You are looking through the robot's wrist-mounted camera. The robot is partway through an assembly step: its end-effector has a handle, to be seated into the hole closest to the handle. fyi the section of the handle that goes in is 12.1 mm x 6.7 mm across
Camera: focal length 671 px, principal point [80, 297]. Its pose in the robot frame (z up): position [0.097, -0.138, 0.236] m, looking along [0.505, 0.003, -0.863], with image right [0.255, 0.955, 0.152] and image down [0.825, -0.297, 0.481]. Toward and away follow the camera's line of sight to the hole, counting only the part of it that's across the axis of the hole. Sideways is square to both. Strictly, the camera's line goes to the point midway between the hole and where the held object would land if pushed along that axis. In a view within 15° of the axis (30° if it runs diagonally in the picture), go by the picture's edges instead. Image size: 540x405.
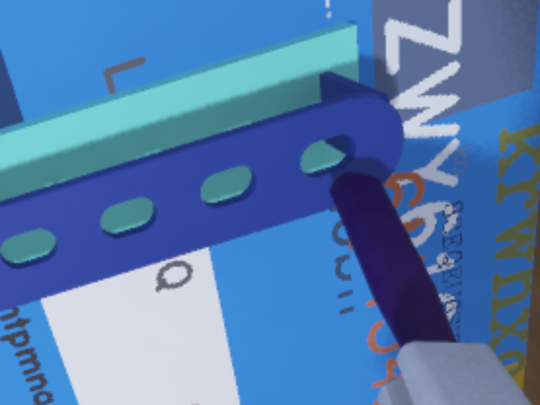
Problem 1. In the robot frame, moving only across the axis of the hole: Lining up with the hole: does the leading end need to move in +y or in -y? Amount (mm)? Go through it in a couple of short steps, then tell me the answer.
Move down in the image ≈ -1.6 mm, along [0.70, -0.72, 0.00]
Move away from the camera ≈ -3.9 mm, along [0.72, 0.70, 0.00]
y: -1.6 × -0.72 + -3.9 × 0.7 = -1.6 mm
Final answer: -y, 1.6 mm
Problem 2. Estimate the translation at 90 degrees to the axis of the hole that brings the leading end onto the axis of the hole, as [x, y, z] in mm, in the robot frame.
[-3.9, -1.6, 0.0]
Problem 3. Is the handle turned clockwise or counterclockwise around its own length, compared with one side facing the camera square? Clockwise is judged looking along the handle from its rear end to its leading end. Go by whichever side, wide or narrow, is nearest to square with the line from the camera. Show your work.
Across its leading end, its midline runs from [336, 178] to [366, 179]
Square to the camera, that would run from [336, 185] to [366, 172]
So it's rolled about 34° clockwise
Final answer: Clockwise
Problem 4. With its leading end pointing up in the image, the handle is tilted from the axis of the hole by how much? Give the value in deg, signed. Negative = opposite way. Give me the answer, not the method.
18
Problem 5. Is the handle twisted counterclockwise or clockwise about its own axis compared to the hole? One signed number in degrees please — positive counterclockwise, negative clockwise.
-14
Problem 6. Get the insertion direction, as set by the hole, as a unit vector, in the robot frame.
[0.00, 0.00, -1.00]
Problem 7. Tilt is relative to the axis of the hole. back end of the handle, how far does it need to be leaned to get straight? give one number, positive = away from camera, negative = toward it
+2°
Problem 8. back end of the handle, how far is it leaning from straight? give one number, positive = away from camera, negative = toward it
-2°
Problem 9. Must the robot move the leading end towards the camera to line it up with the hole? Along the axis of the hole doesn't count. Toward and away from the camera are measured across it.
Yes
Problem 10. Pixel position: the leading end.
[351, 178]
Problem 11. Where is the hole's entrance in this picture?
[328, 156]
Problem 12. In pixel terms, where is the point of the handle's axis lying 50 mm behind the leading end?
[420, 326]
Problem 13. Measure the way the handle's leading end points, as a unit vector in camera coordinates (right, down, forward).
[0.03, -0.69, 0.73]
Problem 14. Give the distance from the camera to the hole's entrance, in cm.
18.2 cm
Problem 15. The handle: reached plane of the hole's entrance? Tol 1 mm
No
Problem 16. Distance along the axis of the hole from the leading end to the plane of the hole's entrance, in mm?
8.0 mm
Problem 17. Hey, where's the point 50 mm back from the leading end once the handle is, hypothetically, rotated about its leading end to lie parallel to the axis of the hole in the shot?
[492, 271]
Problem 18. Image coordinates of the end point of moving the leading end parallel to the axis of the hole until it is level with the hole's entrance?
[335, 168]
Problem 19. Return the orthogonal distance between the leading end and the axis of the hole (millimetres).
4.2 mm
